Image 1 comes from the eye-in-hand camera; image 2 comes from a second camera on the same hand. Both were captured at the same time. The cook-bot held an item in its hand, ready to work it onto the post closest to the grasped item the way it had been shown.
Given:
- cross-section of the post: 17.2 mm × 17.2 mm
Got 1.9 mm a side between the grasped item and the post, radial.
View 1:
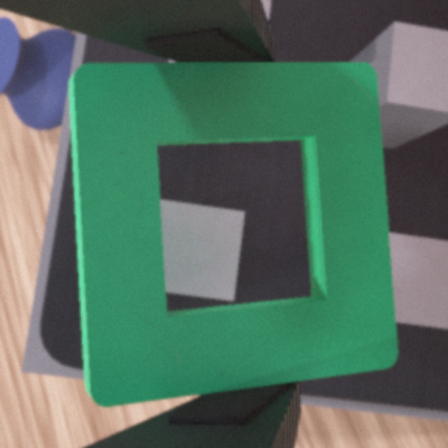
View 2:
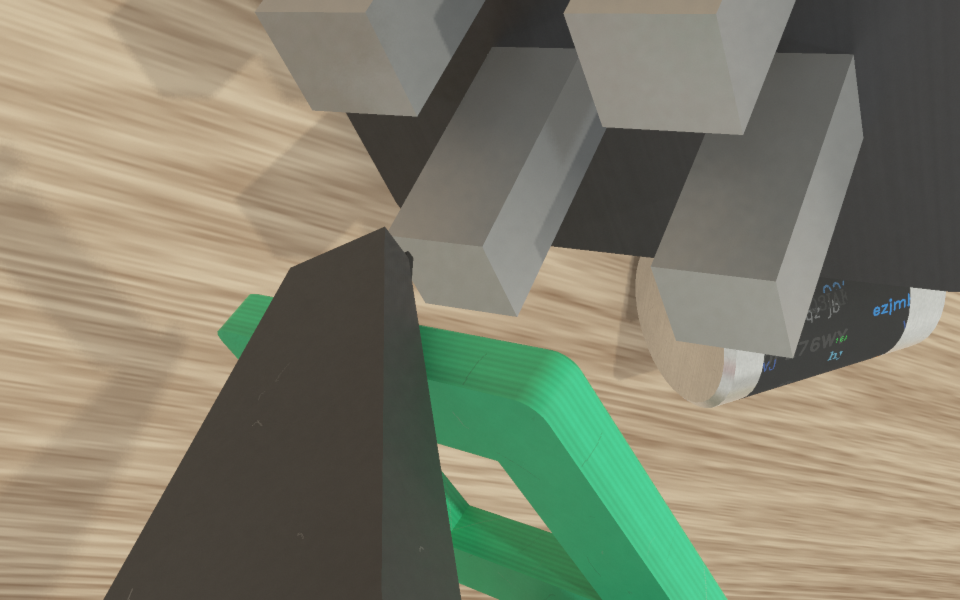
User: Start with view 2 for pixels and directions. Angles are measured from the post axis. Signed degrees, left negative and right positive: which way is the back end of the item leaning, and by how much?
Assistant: -10°

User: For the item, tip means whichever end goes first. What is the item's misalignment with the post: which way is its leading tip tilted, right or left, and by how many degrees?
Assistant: Right, 10 degrees

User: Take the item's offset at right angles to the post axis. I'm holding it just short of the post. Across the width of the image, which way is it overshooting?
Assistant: To the right.

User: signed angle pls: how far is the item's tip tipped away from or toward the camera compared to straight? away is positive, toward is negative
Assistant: -3°

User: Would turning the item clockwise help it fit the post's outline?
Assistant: Yes.

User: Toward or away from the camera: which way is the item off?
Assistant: Away from the camera
